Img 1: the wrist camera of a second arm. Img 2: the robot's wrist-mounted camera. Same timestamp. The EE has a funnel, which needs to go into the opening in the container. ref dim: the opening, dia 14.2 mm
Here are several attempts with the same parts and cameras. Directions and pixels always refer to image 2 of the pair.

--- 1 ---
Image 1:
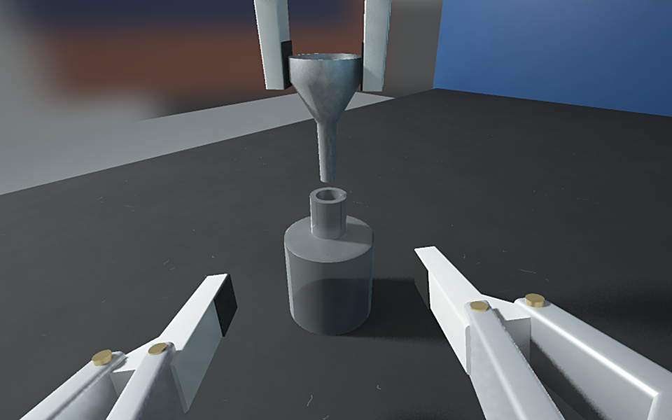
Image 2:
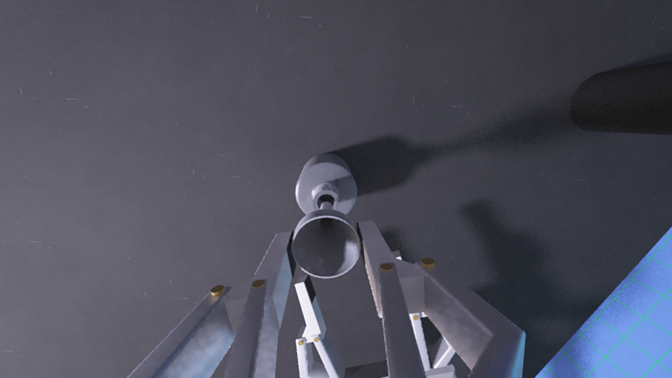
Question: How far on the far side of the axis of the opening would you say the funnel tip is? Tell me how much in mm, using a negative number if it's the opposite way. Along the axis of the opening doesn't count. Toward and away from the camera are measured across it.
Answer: 0.0
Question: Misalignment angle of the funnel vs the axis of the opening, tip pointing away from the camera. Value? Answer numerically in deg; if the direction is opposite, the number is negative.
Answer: 0
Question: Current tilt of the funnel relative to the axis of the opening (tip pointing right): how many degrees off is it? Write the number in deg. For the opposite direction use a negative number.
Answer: 0
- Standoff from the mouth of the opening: 9.4 mm

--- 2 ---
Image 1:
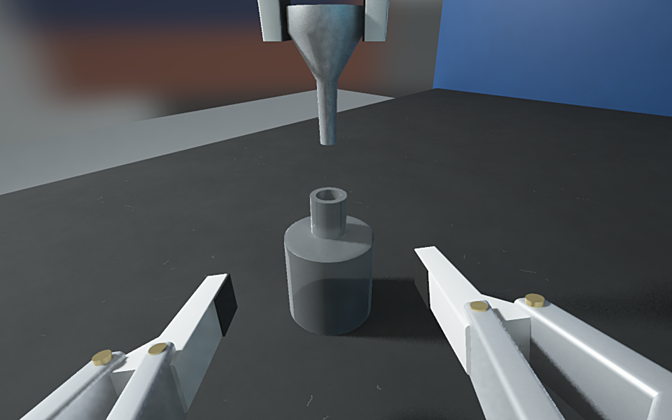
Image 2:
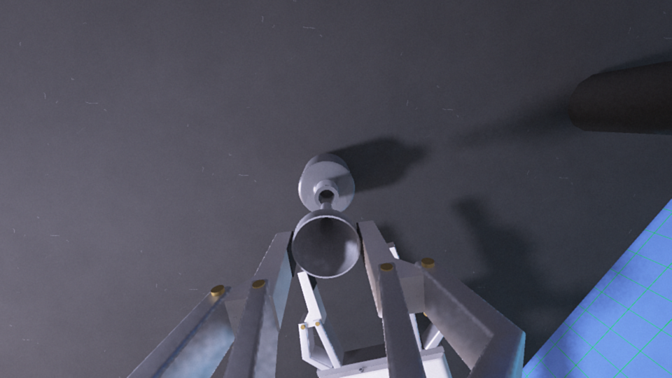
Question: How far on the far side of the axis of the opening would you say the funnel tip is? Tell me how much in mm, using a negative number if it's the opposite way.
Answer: -1.8
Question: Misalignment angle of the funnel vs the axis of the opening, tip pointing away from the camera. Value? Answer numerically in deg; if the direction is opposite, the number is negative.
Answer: 0
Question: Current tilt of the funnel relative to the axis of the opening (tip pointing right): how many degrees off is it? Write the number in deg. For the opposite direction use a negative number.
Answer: 0
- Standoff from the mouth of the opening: 29.7 mm

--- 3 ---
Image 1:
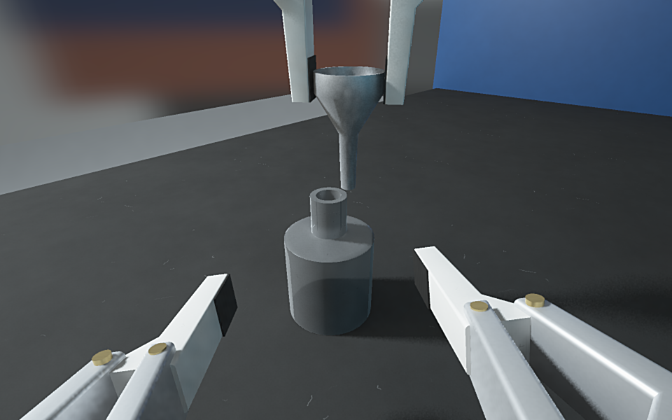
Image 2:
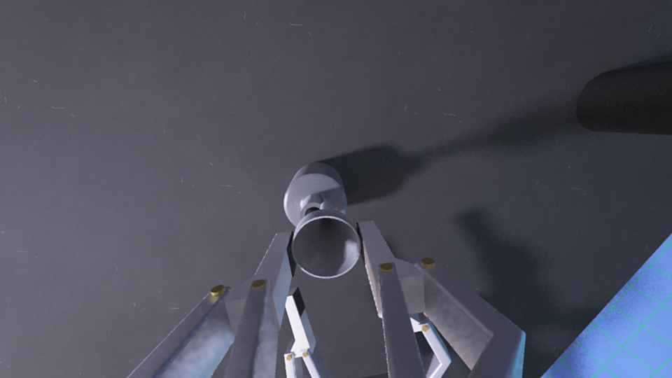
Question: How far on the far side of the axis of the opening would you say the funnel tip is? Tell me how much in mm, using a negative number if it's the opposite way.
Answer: -8.9
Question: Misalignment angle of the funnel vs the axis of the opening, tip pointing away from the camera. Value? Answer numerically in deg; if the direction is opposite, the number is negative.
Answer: -1
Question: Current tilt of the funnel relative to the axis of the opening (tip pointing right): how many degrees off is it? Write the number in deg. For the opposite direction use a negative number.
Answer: 0
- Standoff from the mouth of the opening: 2.6 mm

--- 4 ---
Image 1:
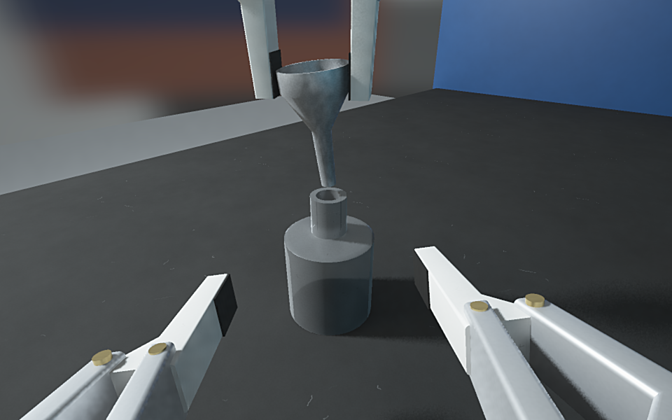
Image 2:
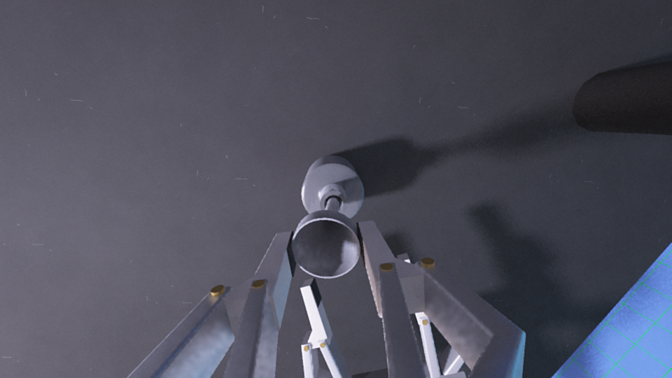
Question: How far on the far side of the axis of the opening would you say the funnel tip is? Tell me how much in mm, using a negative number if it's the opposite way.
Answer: -2.6
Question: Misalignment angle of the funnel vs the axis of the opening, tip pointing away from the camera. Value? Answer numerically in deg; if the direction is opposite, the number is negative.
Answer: -4
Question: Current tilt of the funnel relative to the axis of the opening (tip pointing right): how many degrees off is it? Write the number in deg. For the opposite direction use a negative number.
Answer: +5
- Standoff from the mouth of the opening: 5.8 mm

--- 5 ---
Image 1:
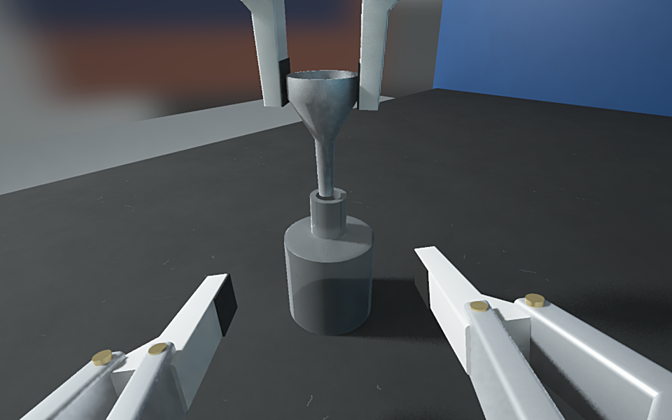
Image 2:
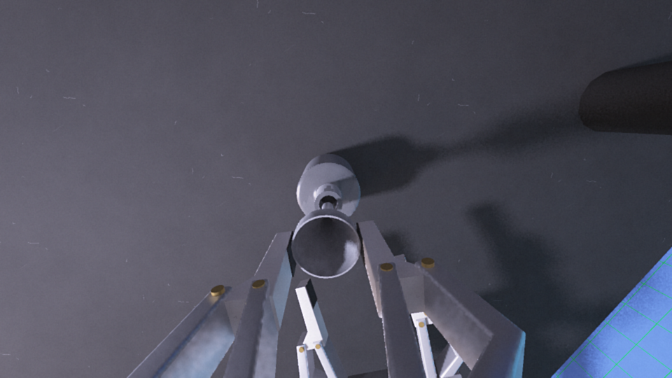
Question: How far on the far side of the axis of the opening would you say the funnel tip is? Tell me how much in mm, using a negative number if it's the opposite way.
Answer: +1.8
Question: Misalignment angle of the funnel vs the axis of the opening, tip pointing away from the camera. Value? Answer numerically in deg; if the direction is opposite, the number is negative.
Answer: 0
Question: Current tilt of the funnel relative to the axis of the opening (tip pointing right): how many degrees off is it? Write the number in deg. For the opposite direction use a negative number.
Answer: +1
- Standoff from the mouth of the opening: 1.6 mm

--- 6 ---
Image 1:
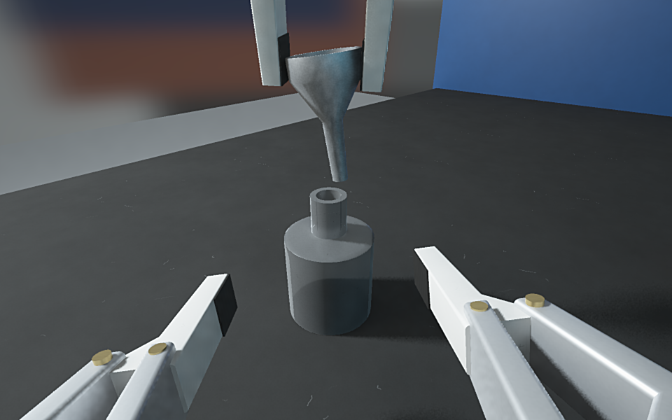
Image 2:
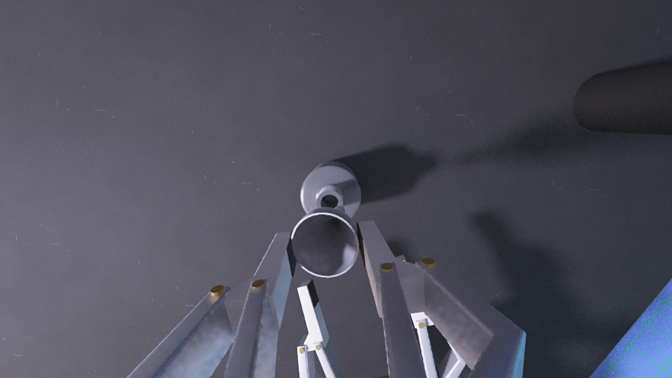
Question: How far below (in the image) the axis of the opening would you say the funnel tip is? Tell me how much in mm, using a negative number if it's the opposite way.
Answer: +3.0
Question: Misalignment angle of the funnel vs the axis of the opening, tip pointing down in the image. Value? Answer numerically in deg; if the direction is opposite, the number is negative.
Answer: -1
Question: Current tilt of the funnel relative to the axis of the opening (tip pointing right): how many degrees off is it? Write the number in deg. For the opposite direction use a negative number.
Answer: +7
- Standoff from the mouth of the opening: 11.9 mm
